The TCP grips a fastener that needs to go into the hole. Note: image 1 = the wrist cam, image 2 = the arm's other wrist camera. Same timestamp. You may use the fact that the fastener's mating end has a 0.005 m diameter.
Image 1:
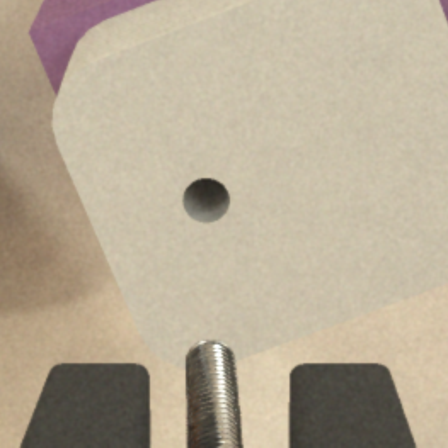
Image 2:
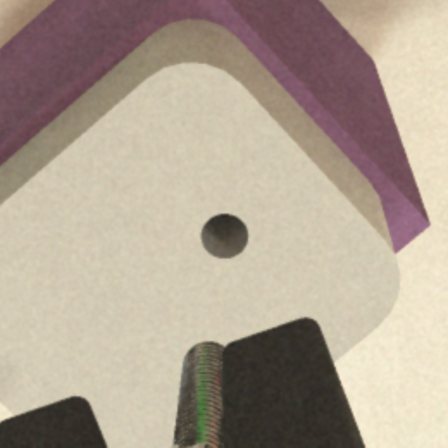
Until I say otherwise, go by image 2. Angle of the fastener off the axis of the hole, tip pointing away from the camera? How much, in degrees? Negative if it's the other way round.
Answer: 0
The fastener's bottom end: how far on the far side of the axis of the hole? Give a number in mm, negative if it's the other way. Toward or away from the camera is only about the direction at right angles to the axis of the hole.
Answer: -2
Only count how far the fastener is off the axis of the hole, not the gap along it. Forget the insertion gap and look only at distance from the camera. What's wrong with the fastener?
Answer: Too close to the camera.
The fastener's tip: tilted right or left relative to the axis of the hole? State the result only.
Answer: Right
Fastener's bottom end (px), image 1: [210, 361]
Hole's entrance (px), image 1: [206, 200]
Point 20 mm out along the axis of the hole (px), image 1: [203, 263]
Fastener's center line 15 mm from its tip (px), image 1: [214, 436]
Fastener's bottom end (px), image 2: [208, 363]
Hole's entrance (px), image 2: [224, 236]
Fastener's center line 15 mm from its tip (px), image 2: [201, 437]
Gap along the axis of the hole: 39 mm
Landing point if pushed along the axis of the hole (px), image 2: [209, 220]
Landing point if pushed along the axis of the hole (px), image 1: [215, 220]
